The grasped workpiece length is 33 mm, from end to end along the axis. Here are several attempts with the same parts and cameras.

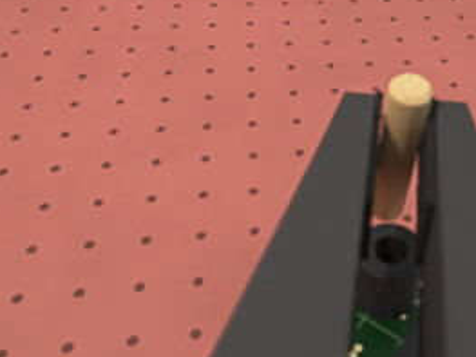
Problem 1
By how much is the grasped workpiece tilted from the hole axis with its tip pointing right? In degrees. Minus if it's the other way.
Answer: -2
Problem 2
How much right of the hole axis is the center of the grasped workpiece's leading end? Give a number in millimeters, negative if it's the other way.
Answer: -2.2
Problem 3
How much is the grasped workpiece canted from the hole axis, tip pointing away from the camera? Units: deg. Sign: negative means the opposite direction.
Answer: 5

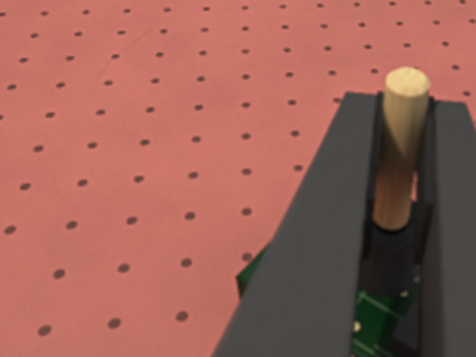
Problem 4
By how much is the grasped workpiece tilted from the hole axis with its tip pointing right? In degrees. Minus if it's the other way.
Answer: 0
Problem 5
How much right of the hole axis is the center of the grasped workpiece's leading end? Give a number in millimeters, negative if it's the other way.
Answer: -0.1
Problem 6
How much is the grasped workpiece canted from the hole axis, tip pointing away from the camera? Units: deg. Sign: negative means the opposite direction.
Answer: 0

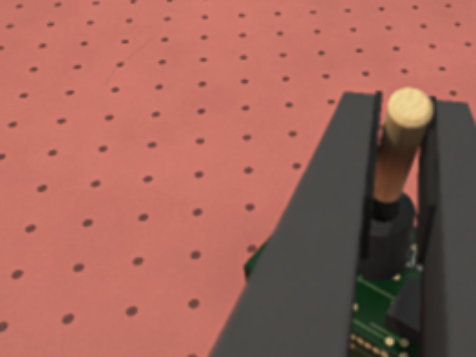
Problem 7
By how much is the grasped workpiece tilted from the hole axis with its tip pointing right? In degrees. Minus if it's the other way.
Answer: -4
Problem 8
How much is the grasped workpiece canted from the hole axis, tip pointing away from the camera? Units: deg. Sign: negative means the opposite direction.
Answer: 20

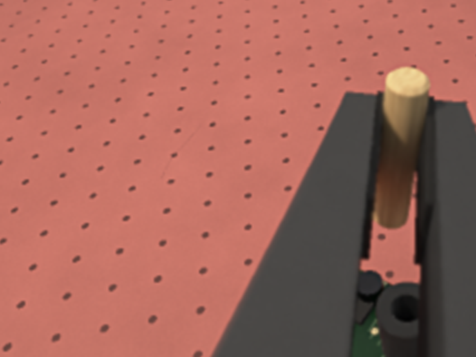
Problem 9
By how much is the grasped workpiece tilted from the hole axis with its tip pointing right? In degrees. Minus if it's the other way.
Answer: -9
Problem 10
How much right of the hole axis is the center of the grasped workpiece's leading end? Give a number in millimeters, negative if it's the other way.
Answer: -1.2
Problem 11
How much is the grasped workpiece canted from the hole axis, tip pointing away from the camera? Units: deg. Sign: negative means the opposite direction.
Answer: 1

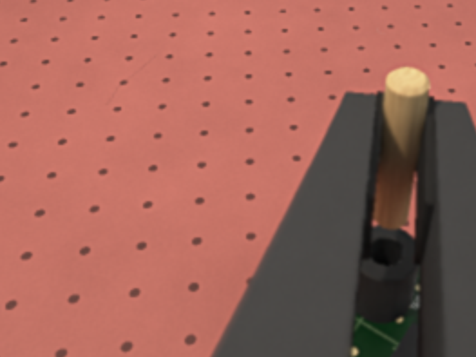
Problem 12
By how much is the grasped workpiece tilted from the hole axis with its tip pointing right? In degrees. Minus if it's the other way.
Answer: 0
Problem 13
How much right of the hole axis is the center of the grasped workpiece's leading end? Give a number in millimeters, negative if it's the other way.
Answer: 0.0
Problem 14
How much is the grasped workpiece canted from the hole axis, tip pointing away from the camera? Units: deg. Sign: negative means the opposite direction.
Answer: 0

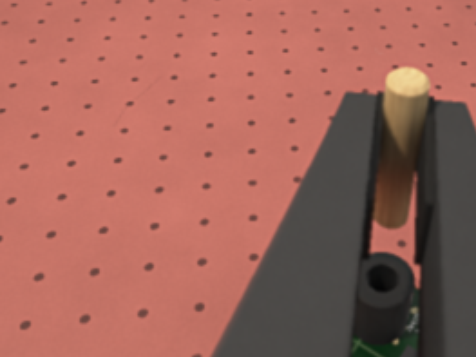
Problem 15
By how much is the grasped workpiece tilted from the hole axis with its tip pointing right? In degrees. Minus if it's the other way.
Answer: 0
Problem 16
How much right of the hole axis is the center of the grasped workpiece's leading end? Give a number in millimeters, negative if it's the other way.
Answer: 0.0
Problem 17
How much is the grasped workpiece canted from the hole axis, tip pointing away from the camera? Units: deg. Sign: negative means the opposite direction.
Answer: 0

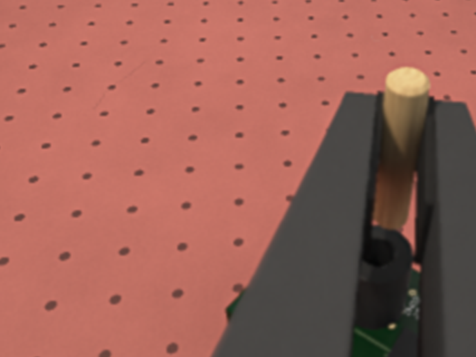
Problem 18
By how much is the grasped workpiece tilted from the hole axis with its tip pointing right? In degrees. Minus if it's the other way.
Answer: 0
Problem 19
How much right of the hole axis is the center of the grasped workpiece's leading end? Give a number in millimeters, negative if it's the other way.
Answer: 1.6
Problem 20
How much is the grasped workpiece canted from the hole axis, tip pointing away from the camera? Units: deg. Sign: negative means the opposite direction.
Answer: 2
